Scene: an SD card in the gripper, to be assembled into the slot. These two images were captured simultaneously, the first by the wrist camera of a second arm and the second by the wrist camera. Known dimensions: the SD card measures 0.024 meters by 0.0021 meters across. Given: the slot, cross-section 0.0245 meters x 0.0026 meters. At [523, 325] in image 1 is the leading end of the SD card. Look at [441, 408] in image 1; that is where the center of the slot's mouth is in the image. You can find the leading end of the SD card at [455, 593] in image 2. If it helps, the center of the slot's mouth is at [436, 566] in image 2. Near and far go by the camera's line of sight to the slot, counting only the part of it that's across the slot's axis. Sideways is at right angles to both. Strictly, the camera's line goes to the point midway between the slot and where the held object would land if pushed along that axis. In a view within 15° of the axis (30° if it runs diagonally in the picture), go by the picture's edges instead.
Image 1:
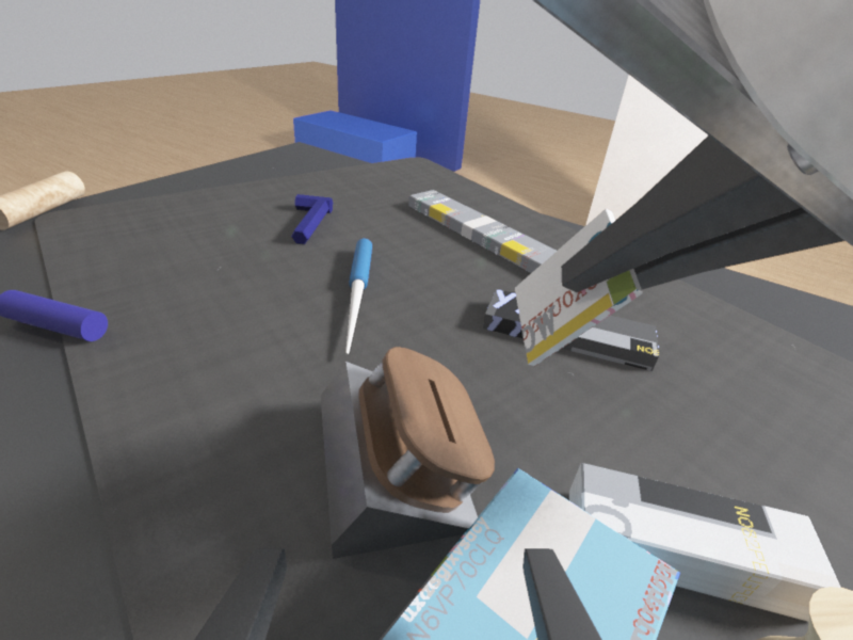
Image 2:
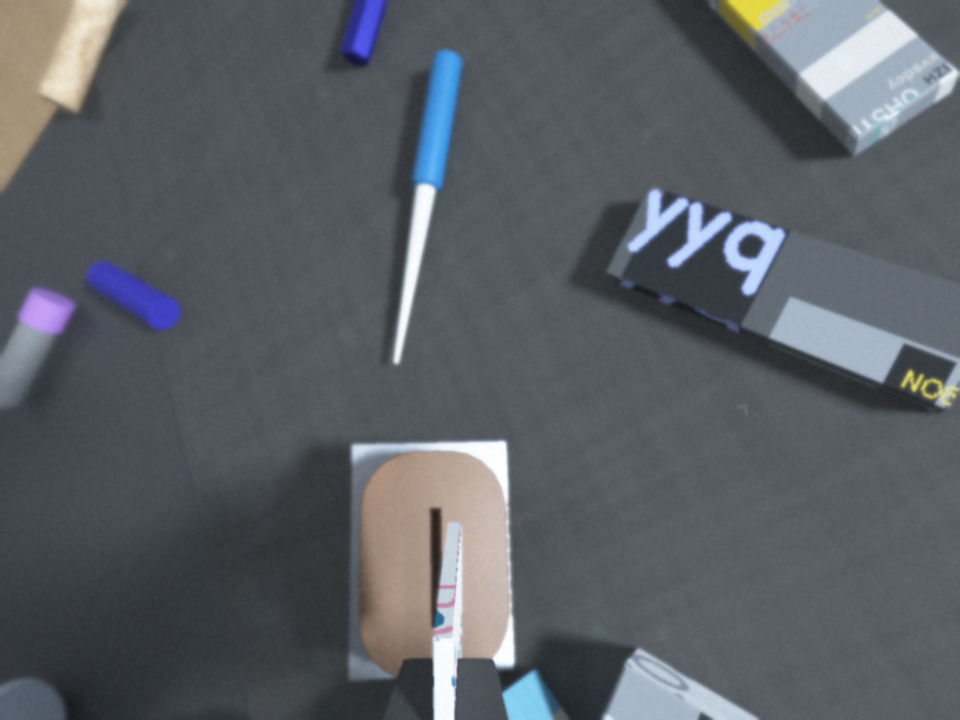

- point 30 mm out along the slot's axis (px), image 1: [509, 333]
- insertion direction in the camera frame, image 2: [-0.13, 0.22, 0.97]
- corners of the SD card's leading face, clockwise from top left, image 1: [514, 288], [520, 290], [534, 366], [527, 364]
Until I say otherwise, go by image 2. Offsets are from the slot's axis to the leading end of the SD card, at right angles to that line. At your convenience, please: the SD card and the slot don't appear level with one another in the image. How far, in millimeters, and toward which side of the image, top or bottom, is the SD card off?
Toward the bottom, 1 mm
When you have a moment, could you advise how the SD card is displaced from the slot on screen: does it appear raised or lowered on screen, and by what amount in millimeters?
Lowered, 1 mm
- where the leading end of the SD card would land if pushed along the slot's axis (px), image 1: [444, 412]
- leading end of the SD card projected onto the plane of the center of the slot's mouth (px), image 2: [440, 570]
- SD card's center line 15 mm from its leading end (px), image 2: [450, 649]
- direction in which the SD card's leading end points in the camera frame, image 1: [-0.52, 0.52, 0.68]
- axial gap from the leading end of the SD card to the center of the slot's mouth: 34 mm
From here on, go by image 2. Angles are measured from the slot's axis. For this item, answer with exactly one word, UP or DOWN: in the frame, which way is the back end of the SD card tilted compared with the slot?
DOWN
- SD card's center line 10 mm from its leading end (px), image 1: [550, 304]
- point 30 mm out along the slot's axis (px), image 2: [447, 584]
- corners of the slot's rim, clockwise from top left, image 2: [429, 507], [441, 507], [443, 627], [430, 628]
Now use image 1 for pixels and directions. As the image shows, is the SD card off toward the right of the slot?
Yes
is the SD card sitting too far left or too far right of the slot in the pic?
too far right
